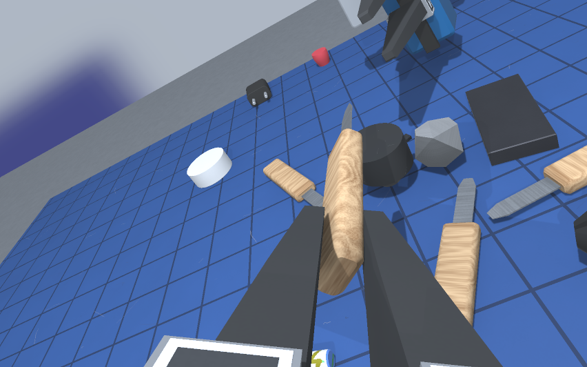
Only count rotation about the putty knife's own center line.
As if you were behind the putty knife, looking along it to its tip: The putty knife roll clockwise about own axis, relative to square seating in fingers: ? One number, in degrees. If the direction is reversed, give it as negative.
19
